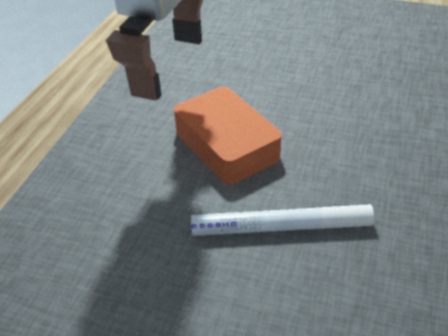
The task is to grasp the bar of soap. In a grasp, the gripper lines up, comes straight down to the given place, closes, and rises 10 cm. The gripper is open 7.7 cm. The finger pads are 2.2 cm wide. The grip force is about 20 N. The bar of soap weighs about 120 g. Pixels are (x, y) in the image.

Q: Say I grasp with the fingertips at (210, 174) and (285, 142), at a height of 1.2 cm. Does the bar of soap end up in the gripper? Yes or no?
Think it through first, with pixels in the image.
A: Way in: clear.
The fingers overlap it by 1.6 cm from their tips.
Width at the pads: 5.9 cm
Once gripped, the pads press on it head-on.
Weight: about 120 g
Center of mass: (226, 132), 3.9 cm horizontally from the middle of where it's gripped
The pads can hold that.
Answer: Yes
